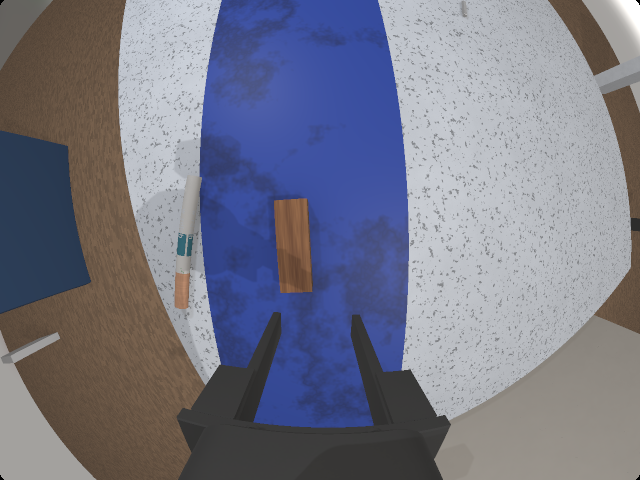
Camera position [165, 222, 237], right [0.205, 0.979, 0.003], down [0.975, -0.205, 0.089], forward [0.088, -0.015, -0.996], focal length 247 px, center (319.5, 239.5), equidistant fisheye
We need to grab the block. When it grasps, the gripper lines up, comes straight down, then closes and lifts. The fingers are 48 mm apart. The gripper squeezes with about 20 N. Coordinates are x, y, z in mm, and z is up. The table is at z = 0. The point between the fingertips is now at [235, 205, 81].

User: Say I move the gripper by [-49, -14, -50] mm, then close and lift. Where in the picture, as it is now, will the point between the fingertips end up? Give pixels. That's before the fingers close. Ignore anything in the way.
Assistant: [289, 249]

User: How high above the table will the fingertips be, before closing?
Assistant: 31 mm

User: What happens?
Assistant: The fingers miss it, and close on air.

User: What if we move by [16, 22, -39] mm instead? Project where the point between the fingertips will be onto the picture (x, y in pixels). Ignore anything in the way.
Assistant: [346, 317]

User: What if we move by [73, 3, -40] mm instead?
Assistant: [336, 373]

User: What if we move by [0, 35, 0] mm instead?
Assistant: [366, 314]
